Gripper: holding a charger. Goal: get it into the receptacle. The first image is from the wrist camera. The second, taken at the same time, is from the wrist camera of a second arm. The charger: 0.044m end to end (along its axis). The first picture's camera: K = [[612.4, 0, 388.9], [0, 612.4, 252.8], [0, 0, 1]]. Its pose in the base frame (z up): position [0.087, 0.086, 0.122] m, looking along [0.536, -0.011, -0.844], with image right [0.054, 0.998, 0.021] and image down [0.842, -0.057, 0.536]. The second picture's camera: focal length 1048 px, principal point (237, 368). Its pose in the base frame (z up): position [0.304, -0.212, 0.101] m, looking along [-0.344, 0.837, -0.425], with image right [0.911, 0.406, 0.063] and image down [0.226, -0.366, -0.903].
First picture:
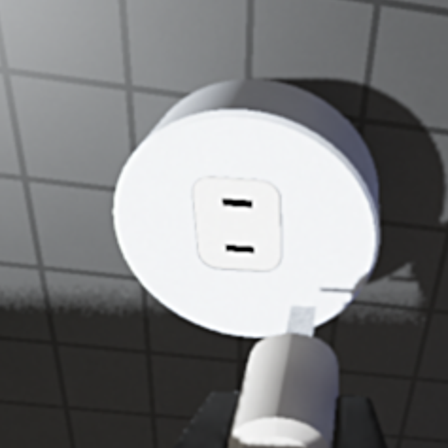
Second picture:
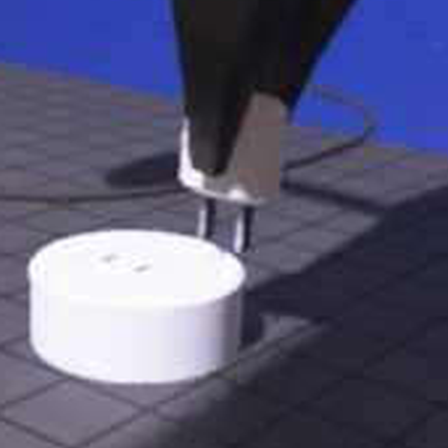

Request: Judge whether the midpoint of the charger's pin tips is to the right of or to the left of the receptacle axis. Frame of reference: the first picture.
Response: right
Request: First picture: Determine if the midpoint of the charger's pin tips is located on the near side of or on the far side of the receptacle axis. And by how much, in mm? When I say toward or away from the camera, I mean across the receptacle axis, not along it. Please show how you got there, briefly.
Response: The first picture: tip at (304, 326), receptacle at (238, 226)
The second picture: tip at (224, 244), receptacle at (125, 263)
Let g be the gap along the axis, d the offset away from the first picture's camera, and s the offset to the right in the first picture
s ≈ 21.4 mm
In the first picture it looks 18.1 mm out along the axis: 0.53 g + 0.84 d - 0.11 s = 18.1
In the second picture it looks 6.4 mm out along the axis: 0.94 g - 0.26 d + 0.22 s = 6.4
Solving: g = 7.3 mm, d = 19.8 mm
So: far side, 19.8 mm
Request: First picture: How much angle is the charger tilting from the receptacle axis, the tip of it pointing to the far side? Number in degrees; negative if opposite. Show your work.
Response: If it were straight, the charger would be seen about 40° from end-on
It's seen about 42° from end-on
Its tail end leans 42 - 40 = 2° to the far side, so its tip points to the near side
So: -2
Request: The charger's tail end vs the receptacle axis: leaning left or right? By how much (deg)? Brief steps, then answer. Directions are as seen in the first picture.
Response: Tip at (304, 326)
30 mm back along its center line: (288, 420)
If it were straight, that would be at (291, 416)
The difference has a component of 1.0 px left
At about 4.73 px/mm, that's 1.0 / 4.73 = 0.2 mm
Its tail end leans asin(0.2 / 30) = 0° that way
So: 0°
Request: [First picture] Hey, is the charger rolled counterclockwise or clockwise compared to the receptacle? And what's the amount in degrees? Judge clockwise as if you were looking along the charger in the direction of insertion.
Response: counterclockwise, 2°
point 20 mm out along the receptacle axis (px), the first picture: (221, 273)
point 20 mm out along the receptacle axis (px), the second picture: (126, 198)
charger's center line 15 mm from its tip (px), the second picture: (228, 196)
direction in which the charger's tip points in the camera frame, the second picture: [-0.09, 0.89, 0.46]
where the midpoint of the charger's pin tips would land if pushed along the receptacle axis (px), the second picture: (222, 267)
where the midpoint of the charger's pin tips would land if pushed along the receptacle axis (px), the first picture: (307, 309)
